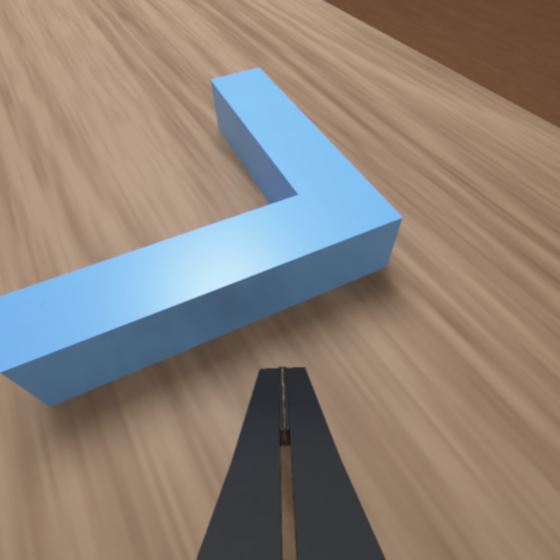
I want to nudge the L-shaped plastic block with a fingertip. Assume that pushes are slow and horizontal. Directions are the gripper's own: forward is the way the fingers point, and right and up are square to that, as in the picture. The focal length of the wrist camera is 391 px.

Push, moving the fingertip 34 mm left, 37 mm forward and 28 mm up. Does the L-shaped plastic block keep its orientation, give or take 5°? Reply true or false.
false

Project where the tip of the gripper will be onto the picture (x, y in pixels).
(195, 269)

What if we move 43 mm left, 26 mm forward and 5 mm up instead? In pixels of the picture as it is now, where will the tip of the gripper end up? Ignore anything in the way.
(173, 334)

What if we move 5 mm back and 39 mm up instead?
(278, 265)
